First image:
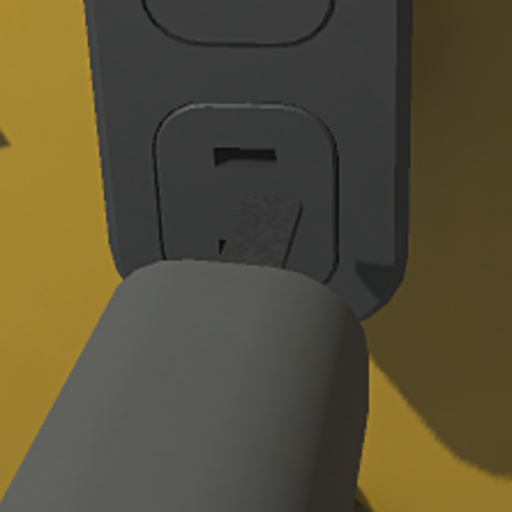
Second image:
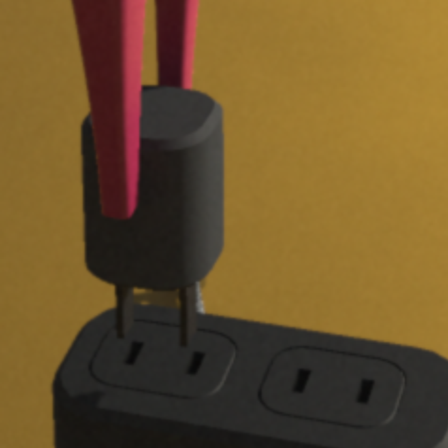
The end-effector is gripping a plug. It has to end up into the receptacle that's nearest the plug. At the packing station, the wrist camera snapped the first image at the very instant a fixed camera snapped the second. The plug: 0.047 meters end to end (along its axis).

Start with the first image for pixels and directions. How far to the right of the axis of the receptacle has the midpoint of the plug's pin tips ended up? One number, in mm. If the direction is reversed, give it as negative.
4.6
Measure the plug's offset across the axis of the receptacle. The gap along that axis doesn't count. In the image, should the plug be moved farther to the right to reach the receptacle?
No
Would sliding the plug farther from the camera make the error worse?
No
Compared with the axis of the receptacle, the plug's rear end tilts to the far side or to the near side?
far side
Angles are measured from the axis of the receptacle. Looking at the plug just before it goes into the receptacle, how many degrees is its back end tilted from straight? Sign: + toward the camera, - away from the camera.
-3°
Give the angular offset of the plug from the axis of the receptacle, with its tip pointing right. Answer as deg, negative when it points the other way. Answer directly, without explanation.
4
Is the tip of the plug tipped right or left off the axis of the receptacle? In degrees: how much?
right, 4°
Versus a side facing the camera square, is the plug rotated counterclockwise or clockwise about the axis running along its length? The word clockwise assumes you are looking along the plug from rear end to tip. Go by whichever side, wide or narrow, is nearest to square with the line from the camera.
counterclockwise
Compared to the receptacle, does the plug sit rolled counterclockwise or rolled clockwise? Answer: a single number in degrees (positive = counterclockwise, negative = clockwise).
0
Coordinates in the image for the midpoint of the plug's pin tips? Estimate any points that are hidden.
[276, 249]
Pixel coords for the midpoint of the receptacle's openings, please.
[247, 204]
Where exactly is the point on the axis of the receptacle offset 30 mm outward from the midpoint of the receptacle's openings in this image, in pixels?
[194, 389]
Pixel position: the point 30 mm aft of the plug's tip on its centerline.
[200, 476]
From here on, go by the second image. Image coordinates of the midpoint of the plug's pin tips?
[156, 335]
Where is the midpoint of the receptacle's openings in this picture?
[163, 358]
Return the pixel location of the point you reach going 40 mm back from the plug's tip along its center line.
[153, 147]
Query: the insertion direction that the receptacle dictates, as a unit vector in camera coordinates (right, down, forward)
[-0.03, 0.91, 0.42]
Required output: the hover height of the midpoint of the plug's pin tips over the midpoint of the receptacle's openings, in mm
8.8 mm
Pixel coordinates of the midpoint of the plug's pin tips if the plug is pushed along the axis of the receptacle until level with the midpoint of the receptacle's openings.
[157, 372]
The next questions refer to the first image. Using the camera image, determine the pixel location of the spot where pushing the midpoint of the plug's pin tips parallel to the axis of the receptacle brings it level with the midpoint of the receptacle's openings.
[286, 204]
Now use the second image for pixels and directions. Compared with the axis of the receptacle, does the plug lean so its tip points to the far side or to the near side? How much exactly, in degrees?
near side, 5°
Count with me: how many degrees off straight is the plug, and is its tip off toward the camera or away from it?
5 degrees, toward the camera.
